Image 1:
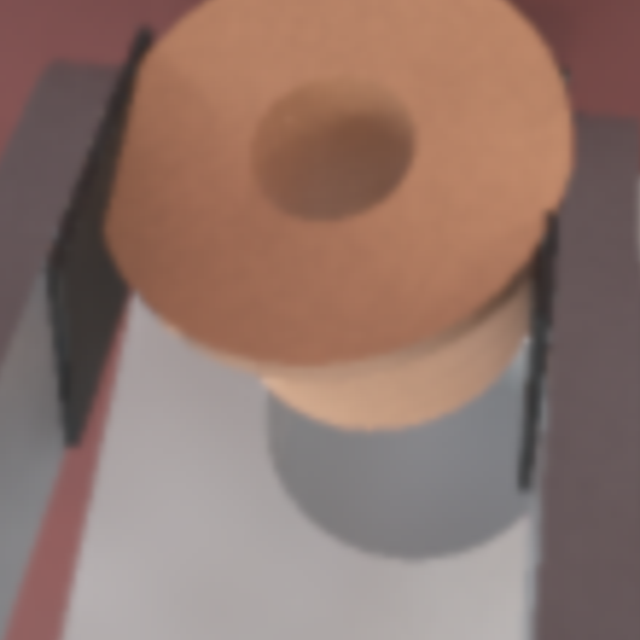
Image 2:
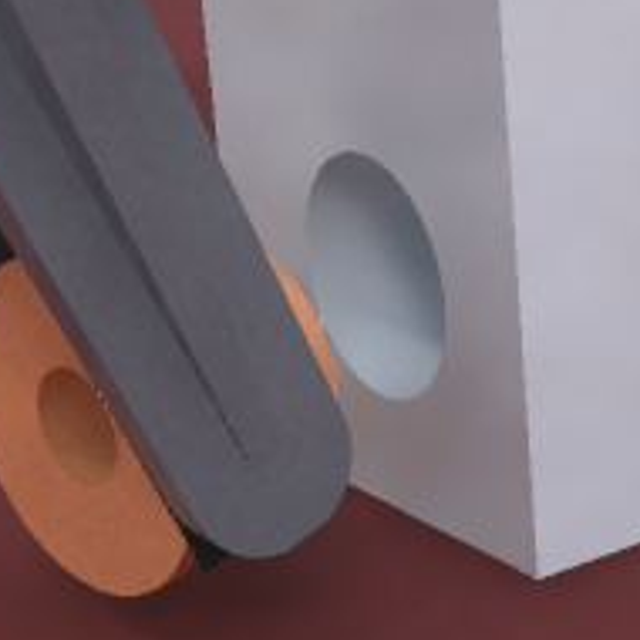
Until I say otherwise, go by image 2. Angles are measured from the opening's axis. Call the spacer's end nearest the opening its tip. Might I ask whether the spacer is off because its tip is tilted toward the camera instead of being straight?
No
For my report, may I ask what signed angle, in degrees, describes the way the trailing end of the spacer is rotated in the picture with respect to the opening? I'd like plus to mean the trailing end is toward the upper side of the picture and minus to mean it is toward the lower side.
-4°
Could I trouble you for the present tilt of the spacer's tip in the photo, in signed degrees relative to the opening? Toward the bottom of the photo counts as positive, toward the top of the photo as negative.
-4°
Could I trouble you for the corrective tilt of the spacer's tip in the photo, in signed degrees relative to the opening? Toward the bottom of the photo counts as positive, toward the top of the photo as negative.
+4°
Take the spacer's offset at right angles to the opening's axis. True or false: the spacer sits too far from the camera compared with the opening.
False
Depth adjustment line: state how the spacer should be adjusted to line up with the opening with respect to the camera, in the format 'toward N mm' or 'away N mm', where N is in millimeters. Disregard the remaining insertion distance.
away 0.9 mm
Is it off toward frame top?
No
